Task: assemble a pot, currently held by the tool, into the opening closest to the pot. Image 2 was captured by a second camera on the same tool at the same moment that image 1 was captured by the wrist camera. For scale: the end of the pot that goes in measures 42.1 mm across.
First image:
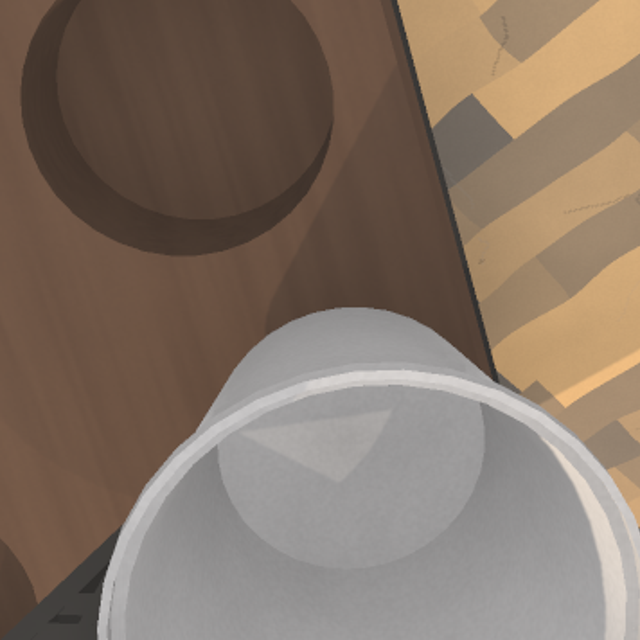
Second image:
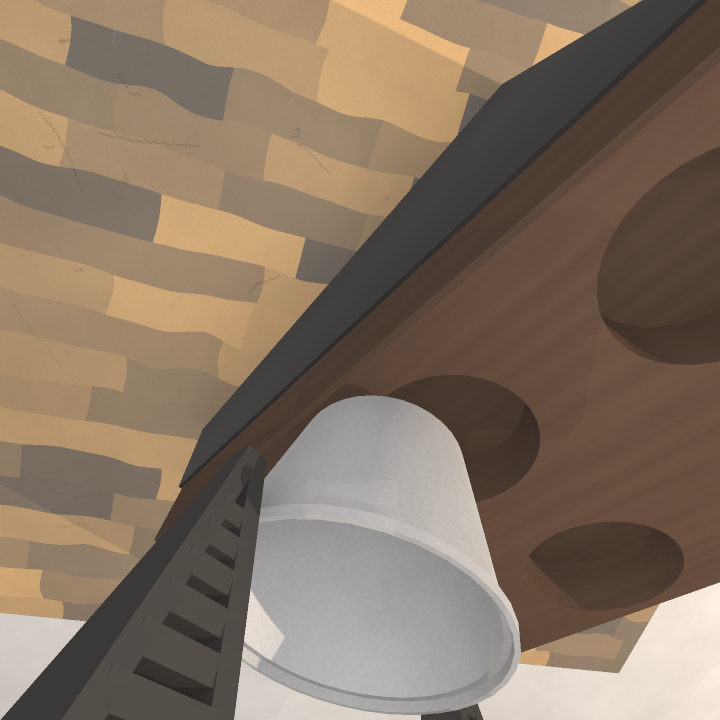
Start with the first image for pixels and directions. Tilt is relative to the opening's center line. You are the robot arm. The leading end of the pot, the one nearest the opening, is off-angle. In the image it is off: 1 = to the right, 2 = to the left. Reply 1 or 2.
2
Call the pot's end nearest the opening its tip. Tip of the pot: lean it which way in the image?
Right
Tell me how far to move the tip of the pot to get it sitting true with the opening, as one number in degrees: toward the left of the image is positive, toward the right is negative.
-4°
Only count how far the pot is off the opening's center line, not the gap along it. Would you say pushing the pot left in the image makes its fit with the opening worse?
No
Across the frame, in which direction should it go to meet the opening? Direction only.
left
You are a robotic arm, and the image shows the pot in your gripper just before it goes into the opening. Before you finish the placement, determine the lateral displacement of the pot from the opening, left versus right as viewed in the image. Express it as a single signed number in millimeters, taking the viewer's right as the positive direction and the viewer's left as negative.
+6.0 mm
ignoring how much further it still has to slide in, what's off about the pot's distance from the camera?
it's too close
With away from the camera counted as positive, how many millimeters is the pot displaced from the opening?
-16.7 mm
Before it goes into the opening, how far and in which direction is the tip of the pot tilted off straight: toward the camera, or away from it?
4° away from the camera
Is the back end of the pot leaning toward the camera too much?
Yes
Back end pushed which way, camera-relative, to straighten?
Away from the camera.
